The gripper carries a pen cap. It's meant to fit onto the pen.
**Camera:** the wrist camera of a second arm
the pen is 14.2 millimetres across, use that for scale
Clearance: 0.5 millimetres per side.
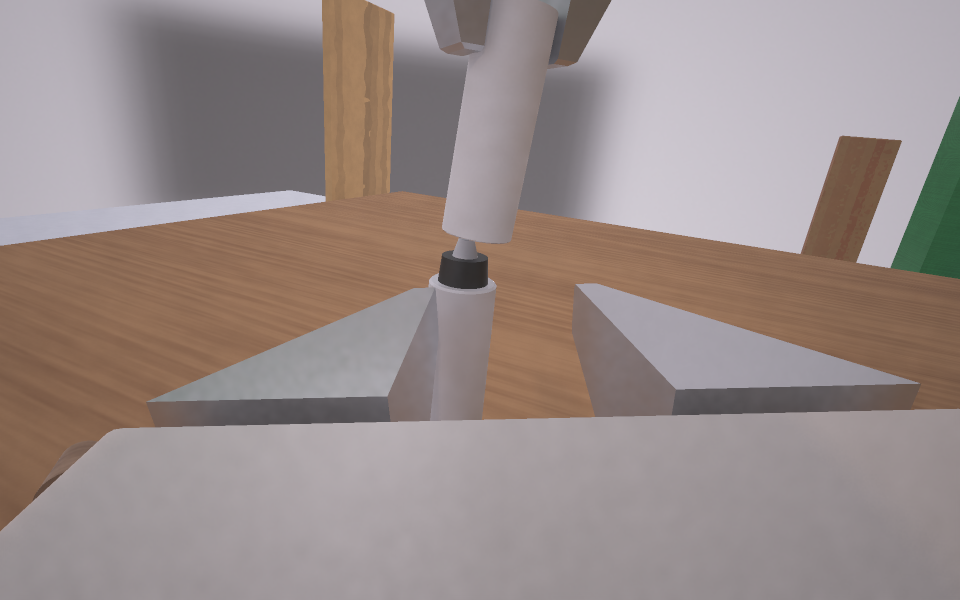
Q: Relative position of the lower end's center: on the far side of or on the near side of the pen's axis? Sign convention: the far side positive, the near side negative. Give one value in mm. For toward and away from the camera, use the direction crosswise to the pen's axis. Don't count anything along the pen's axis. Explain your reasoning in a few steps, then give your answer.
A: Lower end at [476, 234], pen at [466, 238]
Gap along the axis ≈ 2.4 mm
Pushed straight on, it lands at [475, 243]
Its miss has a component of 4.0 px to the near side
Scale that way ≈ 0.83 px/mm
Offset = 4.0 / 0.83 = 4.8 mm
Final answer: -4.8
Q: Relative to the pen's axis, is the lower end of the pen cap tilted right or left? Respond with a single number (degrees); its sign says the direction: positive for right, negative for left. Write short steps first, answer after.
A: Lower end at [476, 234]
50 mm back along its center line: [516, 19]
If it were straight, that would be at [496, 15]
The difference has a component of 20.1 px right
At about 4.43 px/mm, that's 20.1 / 4.43 = 4.5 mm
Its top leans asin(4.5 / 50) = 5° that way, so its lower end points left
Final answer: -5
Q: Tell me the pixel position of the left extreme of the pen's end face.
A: [458, 238]
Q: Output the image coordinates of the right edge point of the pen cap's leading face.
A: [510, 240]
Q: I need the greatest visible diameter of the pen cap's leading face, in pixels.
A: 70
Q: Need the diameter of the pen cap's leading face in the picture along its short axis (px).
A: 14
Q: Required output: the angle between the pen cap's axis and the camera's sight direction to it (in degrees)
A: 79
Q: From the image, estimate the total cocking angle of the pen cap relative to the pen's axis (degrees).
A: 5
